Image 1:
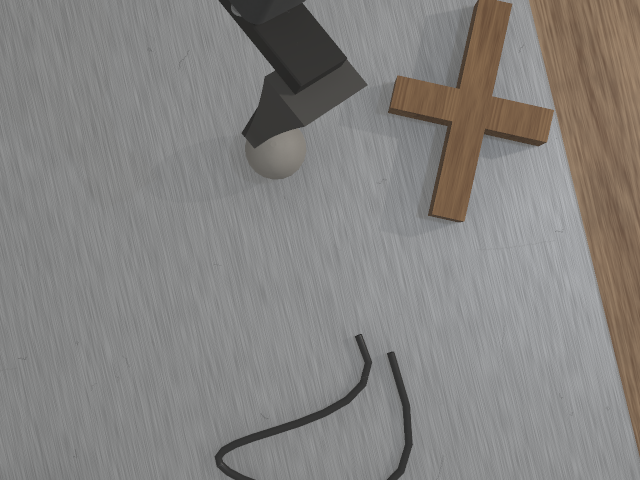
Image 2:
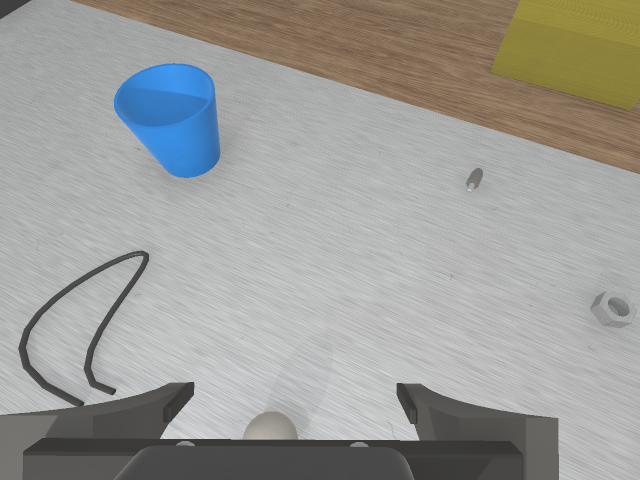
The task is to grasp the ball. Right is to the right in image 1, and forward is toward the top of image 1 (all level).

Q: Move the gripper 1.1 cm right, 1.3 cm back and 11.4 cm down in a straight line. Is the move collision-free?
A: Yes.
